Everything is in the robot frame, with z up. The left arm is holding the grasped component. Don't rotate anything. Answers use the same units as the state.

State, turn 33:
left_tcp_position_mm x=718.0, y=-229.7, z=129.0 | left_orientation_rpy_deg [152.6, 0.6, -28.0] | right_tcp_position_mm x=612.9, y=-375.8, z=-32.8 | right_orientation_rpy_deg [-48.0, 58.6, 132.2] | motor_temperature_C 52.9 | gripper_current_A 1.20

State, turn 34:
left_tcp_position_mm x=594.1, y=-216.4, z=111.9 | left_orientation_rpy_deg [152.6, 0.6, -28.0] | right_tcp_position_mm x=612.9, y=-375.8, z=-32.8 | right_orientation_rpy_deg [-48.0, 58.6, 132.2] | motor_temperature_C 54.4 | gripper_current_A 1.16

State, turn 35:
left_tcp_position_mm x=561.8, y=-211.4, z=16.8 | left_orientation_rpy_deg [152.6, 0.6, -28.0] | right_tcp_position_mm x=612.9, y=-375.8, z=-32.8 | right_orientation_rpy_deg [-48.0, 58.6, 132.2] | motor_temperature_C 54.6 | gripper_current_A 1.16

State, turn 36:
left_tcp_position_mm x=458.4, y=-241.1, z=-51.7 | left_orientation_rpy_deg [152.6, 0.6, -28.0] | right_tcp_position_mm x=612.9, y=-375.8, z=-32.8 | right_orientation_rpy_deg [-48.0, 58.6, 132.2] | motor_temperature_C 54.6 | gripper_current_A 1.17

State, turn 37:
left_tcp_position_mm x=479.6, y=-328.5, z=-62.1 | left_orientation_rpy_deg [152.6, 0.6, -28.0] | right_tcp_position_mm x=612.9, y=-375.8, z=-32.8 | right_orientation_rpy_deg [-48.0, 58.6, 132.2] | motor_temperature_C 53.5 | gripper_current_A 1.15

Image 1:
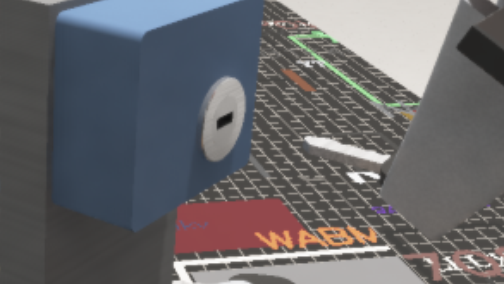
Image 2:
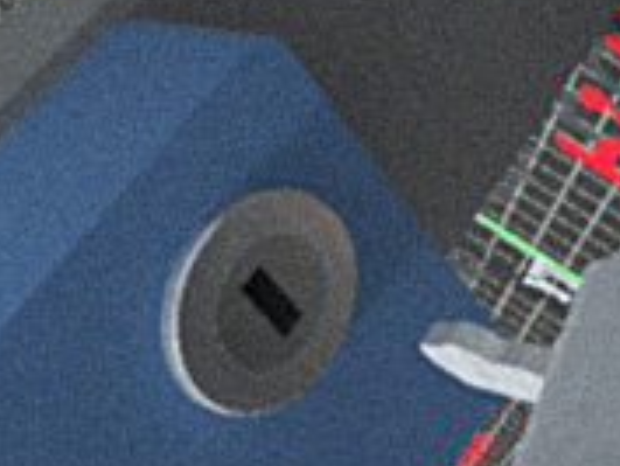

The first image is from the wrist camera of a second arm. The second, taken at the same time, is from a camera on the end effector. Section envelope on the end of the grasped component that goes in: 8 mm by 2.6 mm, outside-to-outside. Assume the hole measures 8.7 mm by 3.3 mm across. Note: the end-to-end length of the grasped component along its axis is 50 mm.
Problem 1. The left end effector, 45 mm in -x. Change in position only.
x=-45.0, y=0.0, z=0.0
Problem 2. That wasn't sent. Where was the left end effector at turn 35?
x=561.8, y=-211.4, z=16.8
